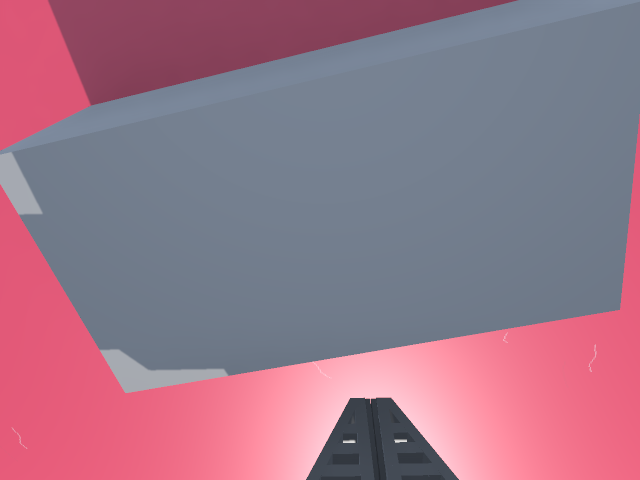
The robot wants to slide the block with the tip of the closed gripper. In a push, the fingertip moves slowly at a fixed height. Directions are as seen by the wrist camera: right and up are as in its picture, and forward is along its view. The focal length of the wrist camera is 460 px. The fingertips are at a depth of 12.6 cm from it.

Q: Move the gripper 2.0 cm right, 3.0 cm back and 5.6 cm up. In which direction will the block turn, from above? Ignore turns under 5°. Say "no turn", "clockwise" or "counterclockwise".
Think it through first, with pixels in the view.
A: The push goes from (370, 404) to (481, 189).
In the view, it goes mostly up.
The center of mass is at (328, 197). Projected to the push's height, it's at (327, 188).
The push's line passes right of the center of mass.
Pushing up, right of the center of mass, turns it counterclockwise.
Answer: counterclockwise

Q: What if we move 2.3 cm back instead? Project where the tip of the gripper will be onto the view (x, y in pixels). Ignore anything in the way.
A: (381, 441)
